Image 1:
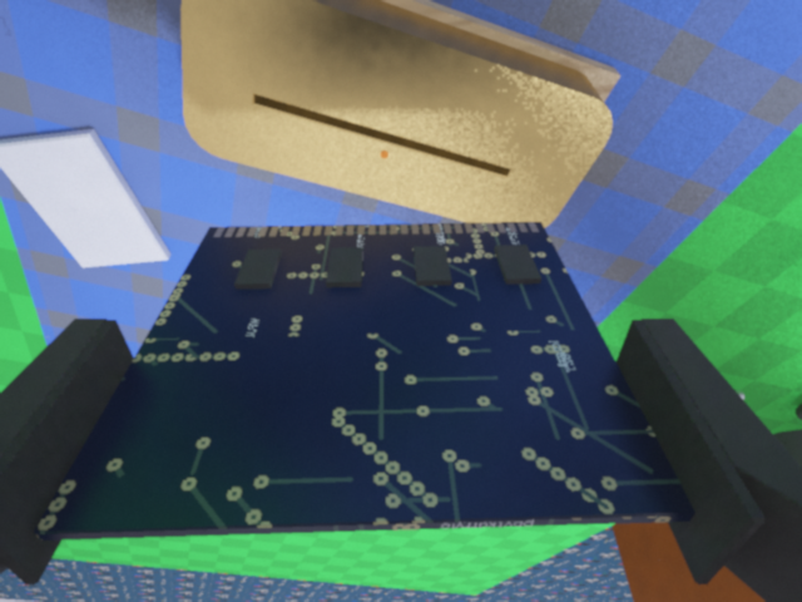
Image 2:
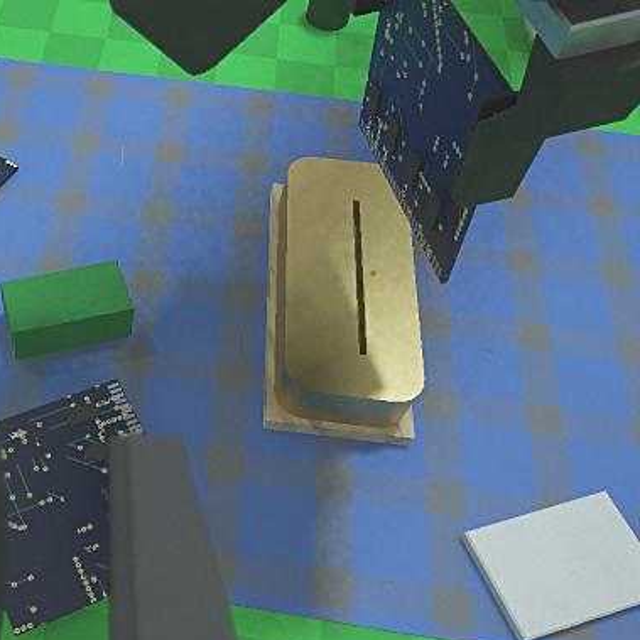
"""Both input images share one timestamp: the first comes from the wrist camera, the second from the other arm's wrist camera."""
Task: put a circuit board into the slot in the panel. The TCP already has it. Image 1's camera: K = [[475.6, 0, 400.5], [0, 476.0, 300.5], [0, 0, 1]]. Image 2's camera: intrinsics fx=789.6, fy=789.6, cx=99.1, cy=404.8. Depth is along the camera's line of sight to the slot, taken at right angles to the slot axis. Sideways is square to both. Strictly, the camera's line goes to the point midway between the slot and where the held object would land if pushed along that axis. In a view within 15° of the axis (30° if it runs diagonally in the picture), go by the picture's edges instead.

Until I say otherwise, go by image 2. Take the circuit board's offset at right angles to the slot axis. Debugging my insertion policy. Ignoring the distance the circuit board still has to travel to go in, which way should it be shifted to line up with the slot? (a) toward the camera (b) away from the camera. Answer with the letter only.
b

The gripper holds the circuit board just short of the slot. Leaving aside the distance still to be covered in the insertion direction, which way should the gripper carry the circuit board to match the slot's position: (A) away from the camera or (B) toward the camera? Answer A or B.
A

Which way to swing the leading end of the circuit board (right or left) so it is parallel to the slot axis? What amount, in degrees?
8° left

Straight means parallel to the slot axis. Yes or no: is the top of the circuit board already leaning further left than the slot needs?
yes

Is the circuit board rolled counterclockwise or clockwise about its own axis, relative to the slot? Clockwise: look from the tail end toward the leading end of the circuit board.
Counterclockwise

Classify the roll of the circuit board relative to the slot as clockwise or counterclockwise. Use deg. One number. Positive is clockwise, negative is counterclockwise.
-17

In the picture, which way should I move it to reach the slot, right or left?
left
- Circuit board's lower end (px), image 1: (376,227)
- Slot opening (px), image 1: (389,138)
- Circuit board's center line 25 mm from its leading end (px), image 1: (374,311)
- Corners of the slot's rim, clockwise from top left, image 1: (257,95), (508,169), (505,176), (256,104)
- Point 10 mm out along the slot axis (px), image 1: (388,161)
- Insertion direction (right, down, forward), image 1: [0.00, -0.73, 0.69]
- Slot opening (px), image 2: (359,272)
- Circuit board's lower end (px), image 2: (399,198)
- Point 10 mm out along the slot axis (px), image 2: (369,250)
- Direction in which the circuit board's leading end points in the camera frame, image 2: [0.13, 0.50, 0.85]
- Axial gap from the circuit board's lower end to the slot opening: 33.3 mm
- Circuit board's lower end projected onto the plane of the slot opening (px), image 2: (362,276)
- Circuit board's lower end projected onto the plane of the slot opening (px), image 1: (381,140)
